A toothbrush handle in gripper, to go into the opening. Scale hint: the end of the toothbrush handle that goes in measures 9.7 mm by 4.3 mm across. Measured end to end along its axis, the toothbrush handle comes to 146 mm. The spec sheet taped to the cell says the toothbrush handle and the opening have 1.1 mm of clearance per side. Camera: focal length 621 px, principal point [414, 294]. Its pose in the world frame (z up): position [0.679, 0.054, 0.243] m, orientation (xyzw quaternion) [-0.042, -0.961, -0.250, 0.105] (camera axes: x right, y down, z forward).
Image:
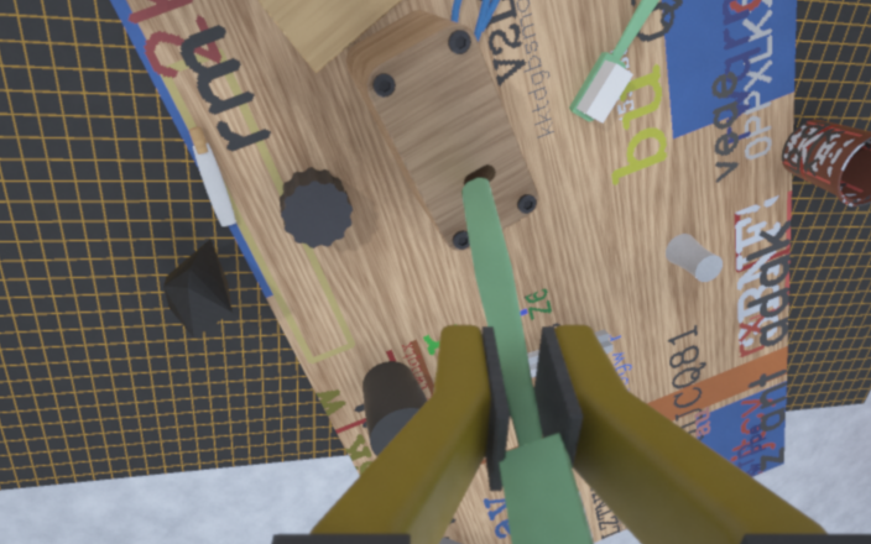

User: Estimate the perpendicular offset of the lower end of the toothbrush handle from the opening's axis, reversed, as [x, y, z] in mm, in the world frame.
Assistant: [-2.6, -1.0, 0.0]

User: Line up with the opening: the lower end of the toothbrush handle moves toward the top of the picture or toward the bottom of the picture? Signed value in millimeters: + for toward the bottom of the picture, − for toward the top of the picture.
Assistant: -1.0

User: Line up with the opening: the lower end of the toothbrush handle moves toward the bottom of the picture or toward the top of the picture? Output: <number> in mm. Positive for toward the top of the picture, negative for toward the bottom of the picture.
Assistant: 1.0

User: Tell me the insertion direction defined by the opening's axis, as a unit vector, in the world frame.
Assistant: [0.00, 0.00, -1.00]

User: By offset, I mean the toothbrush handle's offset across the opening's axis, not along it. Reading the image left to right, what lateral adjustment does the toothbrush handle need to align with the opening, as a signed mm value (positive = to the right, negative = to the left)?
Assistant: +2.6 mm

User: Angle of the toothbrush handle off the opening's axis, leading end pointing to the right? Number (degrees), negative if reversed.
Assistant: 13

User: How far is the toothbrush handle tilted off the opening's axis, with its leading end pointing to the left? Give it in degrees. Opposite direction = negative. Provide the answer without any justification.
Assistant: -13

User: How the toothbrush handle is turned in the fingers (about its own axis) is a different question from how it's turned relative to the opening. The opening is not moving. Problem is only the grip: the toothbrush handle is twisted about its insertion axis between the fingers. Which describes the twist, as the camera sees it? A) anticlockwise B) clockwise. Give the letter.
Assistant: A

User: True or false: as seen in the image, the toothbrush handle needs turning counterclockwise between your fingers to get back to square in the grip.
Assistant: False

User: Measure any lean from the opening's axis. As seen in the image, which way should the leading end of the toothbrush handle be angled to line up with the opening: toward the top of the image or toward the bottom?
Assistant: bottom

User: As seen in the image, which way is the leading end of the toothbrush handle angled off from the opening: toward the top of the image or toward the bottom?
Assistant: top

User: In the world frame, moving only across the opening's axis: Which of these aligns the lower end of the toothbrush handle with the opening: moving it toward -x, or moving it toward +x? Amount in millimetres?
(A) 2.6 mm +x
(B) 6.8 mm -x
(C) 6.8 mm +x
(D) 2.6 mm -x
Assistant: D

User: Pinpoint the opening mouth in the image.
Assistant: [479, 177]

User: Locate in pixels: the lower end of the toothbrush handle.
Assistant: [474, 183]

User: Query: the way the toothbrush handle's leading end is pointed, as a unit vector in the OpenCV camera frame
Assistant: [0.00, -0.53, 0.85]

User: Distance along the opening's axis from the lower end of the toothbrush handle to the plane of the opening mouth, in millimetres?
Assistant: 2.3 mm

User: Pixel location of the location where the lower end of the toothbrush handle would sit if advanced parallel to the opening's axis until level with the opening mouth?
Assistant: [472, 181]

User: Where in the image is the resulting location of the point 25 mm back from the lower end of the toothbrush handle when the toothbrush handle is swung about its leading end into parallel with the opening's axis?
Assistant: [499, 210]

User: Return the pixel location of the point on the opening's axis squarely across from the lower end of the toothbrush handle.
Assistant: [481, 180]
